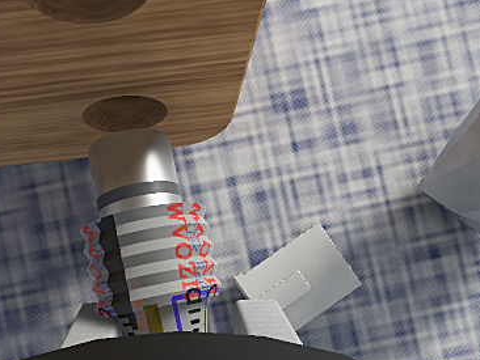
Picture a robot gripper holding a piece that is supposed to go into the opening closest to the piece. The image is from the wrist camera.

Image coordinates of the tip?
(128, 145)

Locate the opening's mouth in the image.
(125, 115)

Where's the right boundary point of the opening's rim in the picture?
(167, 112)

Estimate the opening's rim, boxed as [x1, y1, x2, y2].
[82, 95, 167, 132]

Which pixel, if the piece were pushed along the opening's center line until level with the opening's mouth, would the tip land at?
(124, 111)

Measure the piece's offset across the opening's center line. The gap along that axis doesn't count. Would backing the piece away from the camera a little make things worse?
No

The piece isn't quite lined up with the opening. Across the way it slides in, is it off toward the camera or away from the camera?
toward

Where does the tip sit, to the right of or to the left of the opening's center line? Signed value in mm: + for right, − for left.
-0.1

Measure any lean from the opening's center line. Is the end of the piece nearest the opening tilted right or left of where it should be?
left

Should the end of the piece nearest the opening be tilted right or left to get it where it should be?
right
